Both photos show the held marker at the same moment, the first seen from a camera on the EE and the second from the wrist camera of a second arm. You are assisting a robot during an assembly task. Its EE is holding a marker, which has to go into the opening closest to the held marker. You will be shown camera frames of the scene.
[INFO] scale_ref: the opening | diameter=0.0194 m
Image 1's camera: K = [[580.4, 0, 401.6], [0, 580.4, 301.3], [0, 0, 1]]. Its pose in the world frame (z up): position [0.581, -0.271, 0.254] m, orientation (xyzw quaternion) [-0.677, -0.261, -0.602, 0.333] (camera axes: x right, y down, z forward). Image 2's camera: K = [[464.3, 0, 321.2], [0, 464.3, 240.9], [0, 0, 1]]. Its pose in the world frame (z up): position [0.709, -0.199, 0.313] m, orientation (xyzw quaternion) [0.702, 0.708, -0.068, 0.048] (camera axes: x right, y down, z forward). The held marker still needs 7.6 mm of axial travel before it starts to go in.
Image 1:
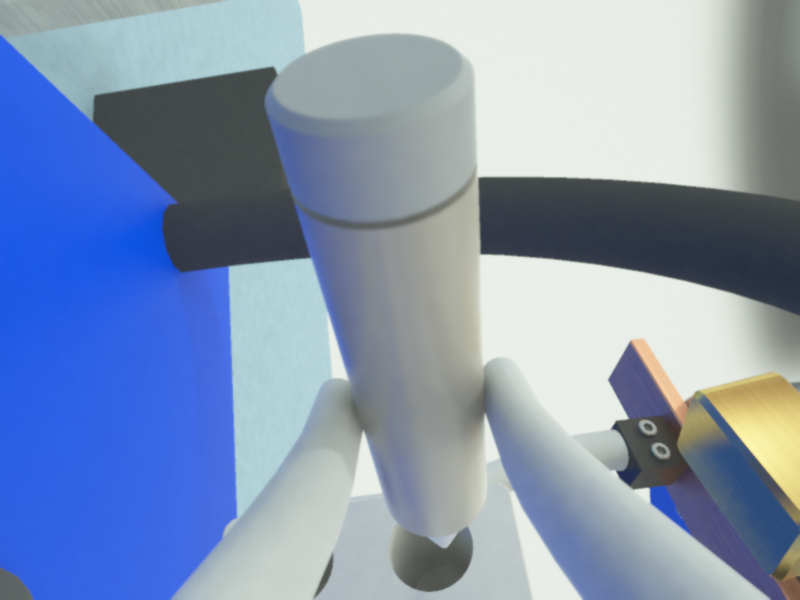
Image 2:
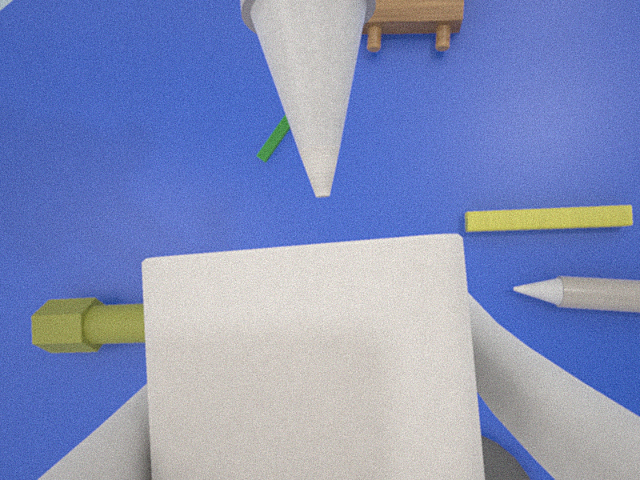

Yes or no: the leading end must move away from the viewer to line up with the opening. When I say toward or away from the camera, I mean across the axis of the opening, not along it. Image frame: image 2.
Yes
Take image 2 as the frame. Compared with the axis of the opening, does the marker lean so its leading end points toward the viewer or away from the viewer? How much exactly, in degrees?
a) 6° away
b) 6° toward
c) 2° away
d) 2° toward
c
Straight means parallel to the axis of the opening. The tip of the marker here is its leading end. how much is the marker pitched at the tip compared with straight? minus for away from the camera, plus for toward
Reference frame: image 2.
-2°
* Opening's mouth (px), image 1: (430, 546)
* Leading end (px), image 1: (444, 543)
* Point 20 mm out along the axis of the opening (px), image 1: (418, 507)
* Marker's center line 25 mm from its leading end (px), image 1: (435, 488)
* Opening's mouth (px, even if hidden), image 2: (350, 249)
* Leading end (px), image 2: (322, 196)
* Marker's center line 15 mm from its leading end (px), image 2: (314, 90)
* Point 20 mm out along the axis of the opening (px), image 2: (339, 115)
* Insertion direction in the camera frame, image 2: [0.07, 1.00, -0.06]
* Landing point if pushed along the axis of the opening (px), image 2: (326, 250)
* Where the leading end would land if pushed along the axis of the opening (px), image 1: (447, 557)
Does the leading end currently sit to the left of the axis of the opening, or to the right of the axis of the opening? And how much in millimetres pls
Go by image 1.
3.1 mm right
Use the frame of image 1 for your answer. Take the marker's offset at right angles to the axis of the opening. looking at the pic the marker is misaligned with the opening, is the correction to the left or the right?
to the left
